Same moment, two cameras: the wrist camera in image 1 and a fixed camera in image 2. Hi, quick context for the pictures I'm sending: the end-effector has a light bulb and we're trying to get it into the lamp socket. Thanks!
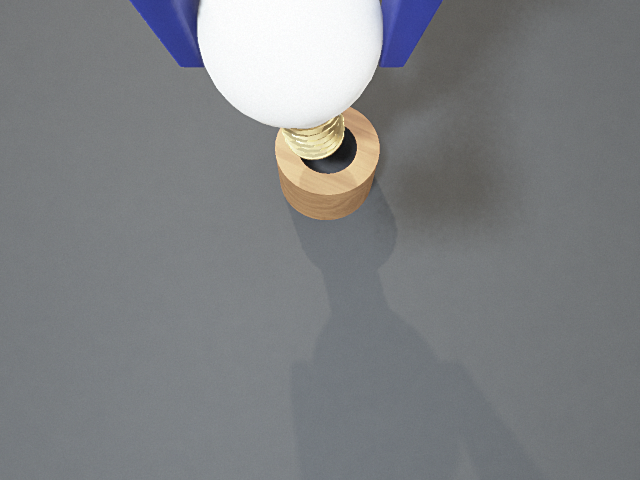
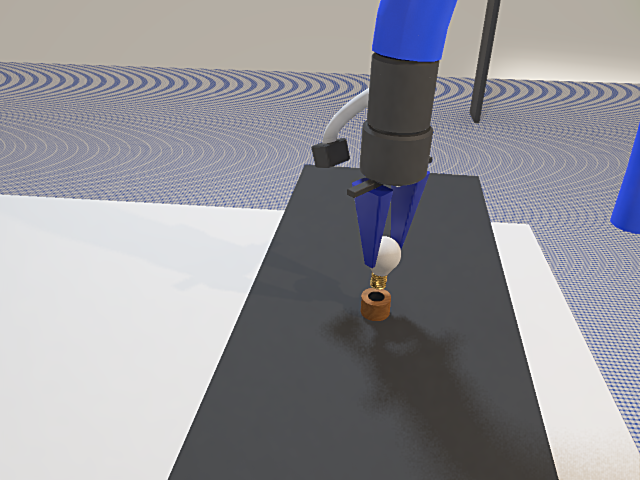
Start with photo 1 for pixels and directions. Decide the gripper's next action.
Tilt the light bulb's tail end 7 deg right, pivoting on its lower end. Move the light bulb 3.6 mm right and 2.3 mm to the far side. Then guide it straight in.
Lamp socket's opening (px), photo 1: (327, 146)
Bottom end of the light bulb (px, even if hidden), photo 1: (315, 134)
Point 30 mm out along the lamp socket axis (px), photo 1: (330, 84)
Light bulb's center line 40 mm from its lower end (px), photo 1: (289, 29)
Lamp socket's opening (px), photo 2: (376, 296)
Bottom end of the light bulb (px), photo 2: (377, 285)
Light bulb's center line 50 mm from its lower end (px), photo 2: (384, 244)
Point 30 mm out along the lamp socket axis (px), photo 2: (378, 273)
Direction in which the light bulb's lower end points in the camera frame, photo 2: [-0.10, 0.89, 0.45]
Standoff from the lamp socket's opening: 11.0 mm
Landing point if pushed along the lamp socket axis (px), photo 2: (376, 294)
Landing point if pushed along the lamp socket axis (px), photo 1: (315, 153)
